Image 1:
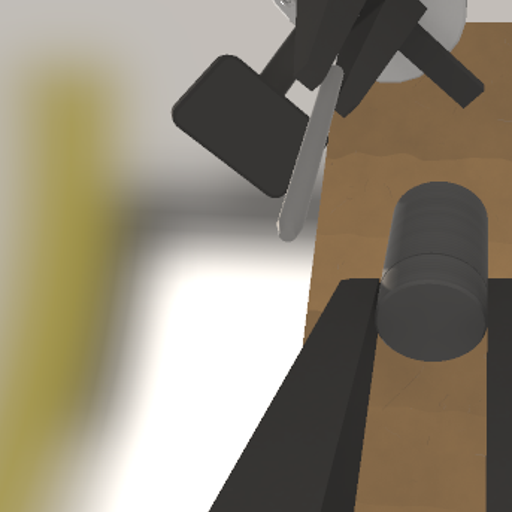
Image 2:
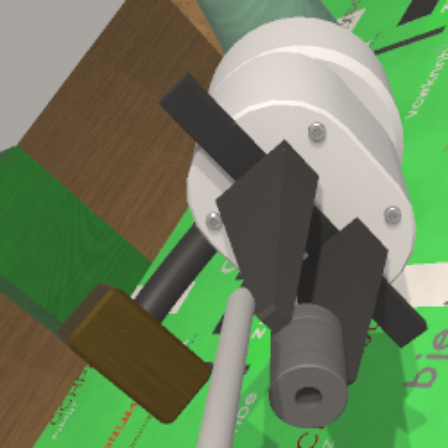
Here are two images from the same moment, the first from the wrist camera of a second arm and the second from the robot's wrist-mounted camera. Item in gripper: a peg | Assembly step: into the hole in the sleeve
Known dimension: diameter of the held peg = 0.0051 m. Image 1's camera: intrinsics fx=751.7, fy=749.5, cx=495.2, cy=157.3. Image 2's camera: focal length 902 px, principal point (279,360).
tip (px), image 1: (287,235)
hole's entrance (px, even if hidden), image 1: (440,219)
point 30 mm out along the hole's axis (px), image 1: (448,133)
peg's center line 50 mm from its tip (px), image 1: (324,106)
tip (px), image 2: (242,294)
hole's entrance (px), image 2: (308,398)
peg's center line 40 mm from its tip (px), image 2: (218,424)
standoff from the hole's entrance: 8.6 mm
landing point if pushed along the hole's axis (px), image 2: (244,273)
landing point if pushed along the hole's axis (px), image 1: (276,264)

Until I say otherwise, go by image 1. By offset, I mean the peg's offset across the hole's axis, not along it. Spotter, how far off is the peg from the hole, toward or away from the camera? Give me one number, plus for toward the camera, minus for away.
-18.5 mm

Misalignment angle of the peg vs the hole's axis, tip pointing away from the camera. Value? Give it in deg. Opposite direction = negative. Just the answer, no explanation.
1

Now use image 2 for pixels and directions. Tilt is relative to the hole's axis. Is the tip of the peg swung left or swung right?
It's swung right.

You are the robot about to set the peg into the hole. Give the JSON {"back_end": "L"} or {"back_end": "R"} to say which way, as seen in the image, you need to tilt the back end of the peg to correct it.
{"back_end": "R"}
